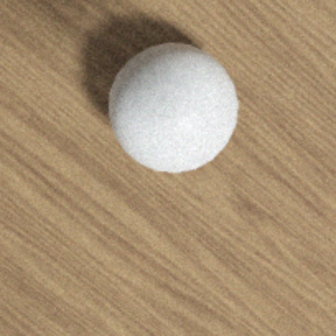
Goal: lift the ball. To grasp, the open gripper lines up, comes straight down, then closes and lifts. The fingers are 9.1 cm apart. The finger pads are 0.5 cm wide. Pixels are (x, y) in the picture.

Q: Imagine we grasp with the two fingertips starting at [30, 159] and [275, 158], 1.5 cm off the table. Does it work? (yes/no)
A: no
